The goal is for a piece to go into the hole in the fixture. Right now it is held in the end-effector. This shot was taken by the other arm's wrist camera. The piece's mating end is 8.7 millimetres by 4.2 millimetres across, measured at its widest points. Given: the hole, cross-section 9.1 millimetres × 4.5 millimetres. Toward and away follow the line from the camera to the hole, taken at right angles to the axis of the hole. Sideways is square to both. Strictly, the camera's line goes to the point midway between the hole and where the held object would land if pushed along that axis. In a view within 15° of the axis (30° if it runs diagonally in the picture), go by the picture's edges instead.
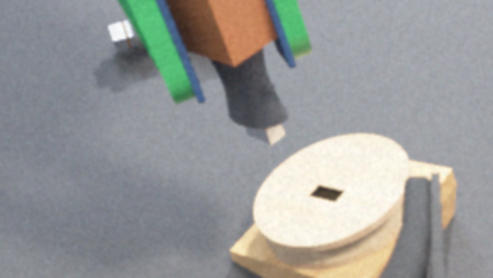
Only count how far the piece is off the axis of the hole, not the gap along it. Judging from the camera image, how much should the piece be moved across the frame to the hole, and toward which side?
7.2 mm toward the right
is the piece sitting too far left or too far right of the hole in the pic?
too far left
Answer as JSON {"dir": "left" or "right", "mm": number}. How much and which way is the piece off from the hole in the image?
{"dir": "left", "mm": 7.2}
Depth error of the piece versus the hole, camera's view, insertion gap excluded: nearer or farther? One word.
nearer
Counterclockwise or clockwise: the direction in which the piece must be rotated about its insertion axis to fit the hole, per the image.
counterclockwise
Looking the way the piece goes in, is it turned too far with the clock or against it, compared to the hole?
With it
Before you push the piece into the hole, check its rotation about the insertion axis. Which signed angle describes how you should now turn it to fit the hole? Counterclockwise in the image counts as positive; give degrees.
+8°
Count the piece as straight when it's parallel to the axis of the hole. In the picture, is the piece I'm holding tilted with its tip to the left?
Yes
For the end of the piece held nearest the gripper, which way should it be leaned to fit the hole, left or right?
left
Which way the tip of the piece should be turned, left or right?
It should be turned to the right.
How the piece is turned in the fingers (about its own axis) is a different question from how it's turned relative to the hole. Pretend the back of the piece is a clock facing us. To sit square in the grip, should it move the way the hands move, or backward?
It should move the way the hands move, 27°.
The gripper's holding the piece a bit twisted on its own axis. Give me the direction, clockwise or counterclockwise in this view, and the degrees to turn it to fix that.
Clockwise, 27°
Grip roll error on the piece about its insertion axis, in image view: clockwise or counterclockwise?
counterclockwise
